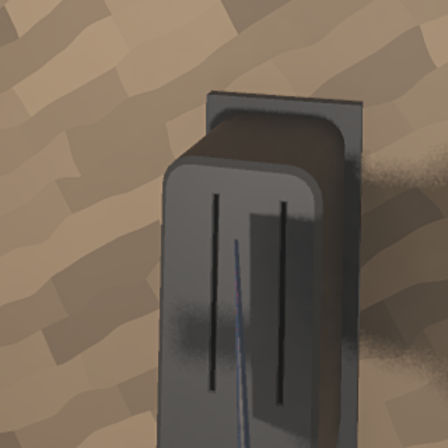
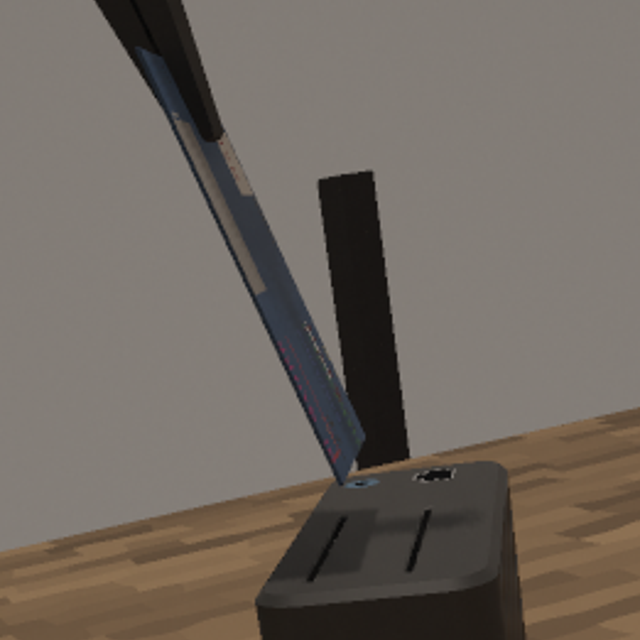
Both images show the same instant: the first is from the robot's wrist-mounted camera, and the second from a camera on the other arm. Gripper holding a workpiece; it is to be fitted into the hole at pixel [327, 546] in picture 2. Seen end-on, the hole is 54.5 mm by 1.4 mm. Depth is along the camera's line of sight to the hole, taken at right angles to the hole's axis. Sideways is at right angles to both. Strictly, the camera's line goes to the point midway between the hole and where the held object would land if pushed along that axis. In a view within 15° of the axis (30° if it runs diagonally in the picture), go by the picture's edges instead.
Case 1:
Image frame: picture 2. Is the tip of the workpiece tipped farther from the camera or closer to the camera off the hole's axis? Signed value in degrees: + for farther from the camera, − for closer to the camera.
-2
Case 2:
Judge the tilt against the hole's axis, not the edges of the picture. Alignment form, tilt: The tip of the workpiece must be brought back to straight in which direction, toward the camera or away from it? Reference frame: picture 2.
The tip must be brought back 2° away from the camera.
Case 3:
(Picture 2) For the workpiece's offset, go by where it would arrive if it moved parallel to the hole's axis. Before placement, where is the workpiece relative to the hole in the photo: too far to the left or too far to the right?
It's too far to the right.
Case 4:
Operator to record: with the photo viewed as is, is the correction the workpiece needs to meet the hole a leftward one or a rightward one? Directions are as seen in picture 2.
Leftward
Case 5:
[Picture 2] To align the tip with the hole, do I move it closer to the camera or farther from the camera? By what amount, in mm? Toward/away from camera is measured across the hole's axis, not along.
closer, 3 mm
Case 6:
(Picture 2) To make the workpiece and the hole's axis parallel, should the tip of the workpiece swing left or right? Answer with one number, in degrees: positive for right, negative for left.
-17
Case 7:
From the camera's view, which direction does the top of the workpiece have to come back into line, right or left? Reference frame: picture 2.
Right
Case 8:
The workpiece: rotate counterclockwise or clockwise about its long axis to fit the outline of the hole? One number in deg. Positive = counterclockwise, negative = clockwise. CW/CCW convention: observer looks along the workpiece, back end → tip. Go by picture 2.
-2
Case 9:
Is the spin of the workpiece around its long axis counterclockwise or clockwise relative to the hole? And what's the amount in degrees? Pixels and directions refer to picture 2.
counterclockwise, 2 deg
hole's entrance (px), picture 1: (281, 303)
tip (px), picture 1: (237, 348)
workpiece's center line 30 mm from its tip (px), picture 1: (241, 435)
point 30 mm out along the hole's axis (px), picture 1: (254, 370)
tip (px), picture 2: (354, 460)
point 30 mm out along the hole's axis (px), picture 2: (306, 404)
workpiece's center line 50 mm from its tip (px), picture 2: (249, 234)
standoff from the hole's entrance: 17 mm
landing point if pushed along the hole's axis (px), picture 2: (365, 538)
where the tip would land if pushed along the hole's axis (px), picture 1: (254, 312)
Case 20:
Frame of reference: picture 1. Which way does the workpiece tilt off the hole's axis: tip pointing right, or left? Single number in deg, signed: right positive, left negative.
-16
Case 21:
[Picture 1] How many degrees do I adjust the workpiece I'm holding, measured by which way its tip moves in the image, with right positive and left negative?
16°
